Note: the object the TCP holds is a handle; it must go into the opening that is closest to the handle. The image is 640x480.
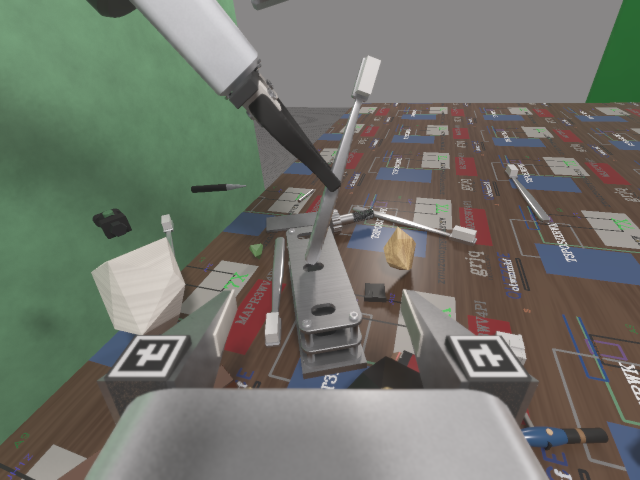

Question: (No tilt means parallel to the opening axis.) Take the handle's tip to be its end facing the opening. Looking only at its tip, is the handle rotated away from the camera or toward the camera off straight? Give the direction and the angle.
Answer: Toward the camera, 21°
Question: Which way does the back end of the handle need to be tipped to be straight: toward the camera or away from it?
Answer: The back end needs to be tipped toward the camera.
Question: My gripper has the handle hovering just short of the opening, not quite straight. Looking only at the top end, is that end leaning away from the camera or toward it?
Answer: Away from the camera.
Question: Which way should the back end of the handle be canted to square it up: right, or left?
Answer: It should be canted left.
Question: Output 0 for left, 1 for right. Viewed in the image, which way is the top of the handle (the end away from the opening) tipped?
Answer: 1
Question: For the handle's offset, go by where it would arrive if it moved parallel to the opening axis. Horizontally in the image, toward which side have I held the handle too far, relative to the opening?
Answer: The left.
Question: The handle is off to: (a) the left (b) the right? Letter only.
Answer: a
